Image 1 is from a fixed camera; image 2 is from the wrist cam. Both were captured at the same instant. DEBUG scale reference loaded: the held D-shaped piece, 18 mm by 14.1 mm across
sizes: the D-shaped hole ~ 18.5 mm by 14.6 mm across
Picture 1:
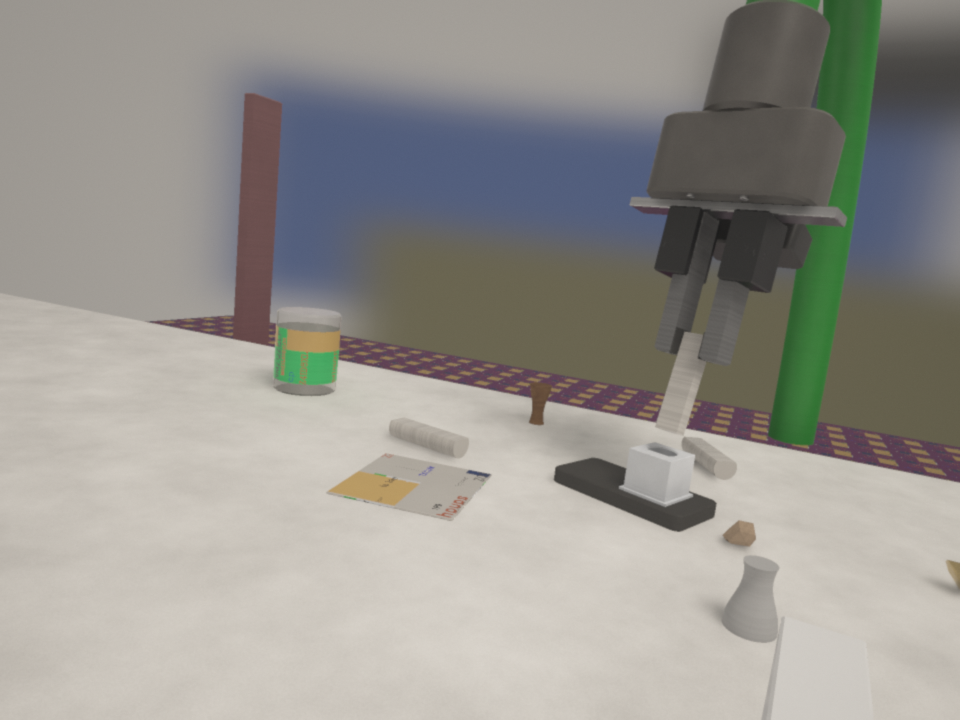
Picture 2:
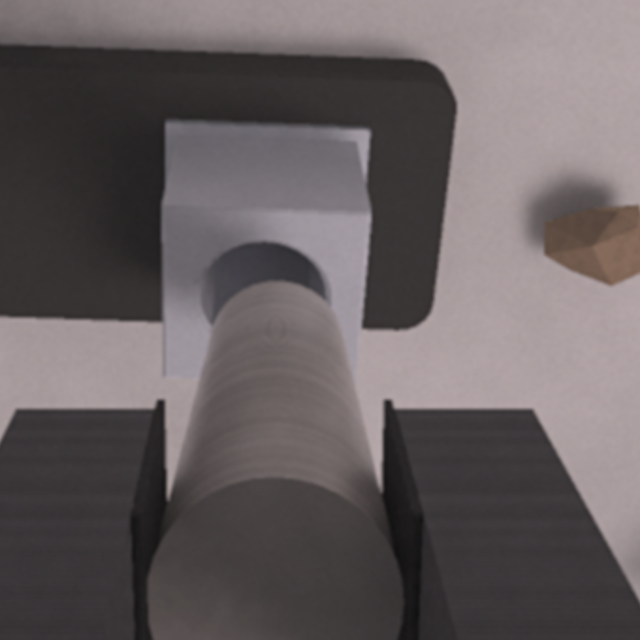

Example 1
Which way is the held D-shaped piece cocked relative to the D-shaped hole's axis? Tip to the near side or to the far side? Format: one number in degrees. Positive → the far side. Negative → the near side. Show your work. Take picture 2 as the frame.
If it were straight, the held D-shaped piece would be seen about 35° from end-on
It's seen about 16° from end-on
Its rear end leans 35 - 16 = 19° to the near side, so its tip points to the far side
Answer: 19
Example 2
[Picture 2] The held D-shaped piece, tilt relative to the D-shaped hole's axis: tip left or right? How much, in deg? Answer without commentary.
right, 1°
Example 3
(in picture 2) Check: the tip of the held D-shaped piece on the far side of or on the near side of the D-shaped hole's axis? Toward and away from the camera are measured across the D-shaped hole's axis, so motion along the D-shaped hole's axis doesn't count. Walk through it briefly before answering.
Picture 2: tip at (276, 347), D-shaped hole at (263, 299)
Picture 1: tip at (669, 431), D-shaped hole at (662, 451)
Let g be the gap along the axis, d the offset away from picture 2's camera, and s the offset to the right in picture 2
s ≈ 1.9 mm
In picture 2 it looks 6.3 mm out along the axis: 0.53 g + 0.85 d - 0.01 s = 6.3
In picture 1 it looks 13.0 mm out along the axis: 0.97 g - 0.23 d - 0.12 s = 13.0
Solving: g = 13.4 mm, d = -0.9 mm
Answer: near side
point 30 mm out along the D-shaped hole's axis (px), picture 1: (669, 404)
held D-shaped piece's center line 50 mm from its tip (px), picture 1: (692, 355)
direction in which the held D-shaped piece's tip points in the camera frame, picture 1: [-0.32, 0.95, -0.08]
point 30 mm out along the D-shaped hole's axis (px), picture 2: (261, 435)
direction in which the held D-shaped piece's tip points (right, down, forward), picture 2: [0.02, -0.08, 1.00]
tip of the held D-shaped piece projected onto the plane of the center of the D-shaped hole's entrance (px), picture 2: (276, 294)
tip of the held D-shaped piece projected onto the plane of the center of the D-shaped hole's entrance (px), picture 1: (665, 451)
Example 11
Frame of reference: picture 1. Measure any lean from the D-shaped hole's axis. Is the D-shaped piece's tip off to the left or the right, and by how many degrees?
The left, 8°
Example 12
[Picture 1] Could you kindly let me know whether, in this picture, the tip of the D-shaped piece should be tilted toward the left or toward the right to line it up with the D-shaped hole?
The tip should be tilted toward the right.
